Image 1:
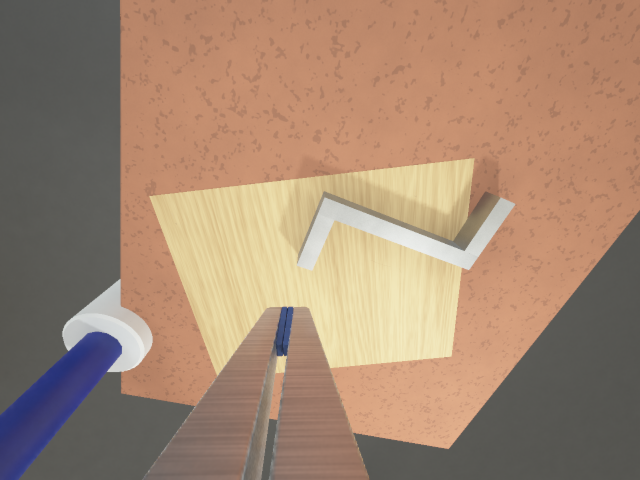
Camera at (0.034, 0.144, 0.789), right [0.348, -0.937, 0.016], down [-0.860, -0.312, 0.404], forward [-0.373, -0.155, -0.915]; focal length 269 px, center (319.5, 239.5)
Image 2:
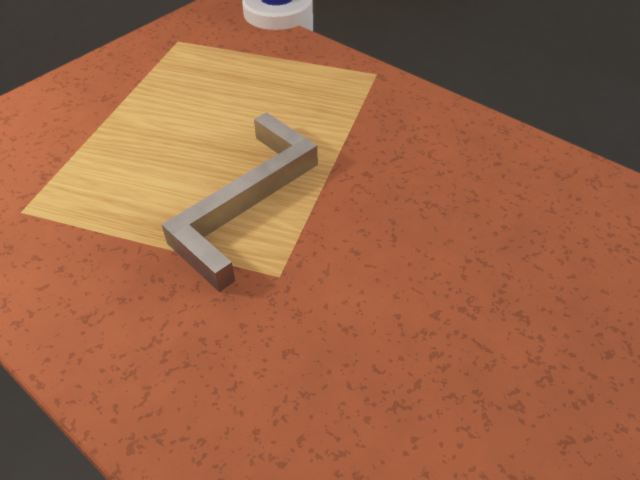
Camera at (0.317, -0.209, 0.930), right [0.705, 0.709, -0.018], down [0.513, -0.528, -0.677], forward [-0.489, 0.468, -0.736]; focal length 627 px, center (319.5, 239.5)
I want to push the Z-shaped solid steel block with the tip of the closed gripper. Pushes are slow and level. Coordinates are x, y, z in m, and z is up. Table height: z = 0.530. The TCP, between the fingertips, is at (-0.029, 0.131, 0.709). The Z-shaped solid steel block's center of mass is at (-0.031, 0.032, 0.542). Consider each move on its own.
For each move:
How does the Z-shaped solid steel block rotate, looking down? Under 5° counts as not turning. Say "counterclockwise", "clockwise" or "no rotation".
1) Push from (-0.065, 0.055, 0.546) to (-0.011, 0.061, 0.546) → clockwise
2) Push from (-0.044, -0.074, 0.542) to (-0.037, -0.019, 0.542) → no rotation
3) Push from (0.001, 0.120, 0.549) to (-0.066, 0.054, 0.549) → counterclockwise
